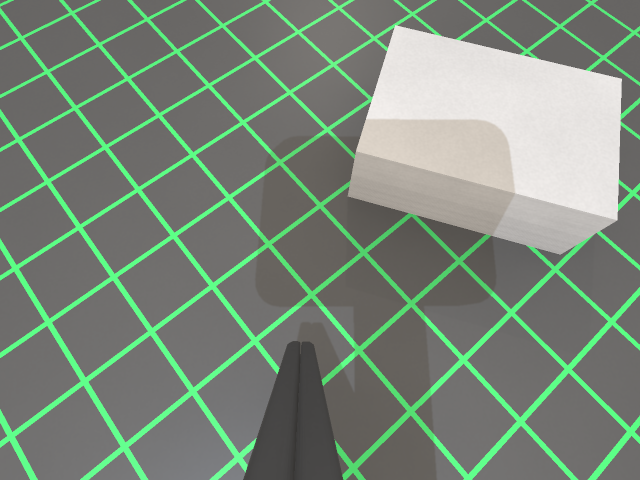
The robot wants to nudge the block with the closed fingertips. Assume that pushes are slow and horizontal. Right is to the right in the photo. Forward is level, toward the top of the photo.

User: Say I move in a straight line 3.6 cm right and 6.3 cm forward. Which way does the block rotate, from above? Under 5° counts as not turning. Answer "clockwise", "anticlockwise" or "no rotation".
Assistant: clockwise

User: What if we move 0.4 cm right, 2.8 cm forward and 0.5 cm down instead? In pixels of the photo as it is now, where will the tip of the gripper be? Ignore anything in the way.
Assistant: (318, 243)

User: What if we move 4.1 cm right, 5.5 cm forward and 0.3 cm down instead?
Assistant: (456, 148)

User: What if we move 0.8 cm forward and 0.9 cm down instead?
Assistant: (302, 330)

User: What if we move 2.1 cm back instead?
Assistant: (298, 474)
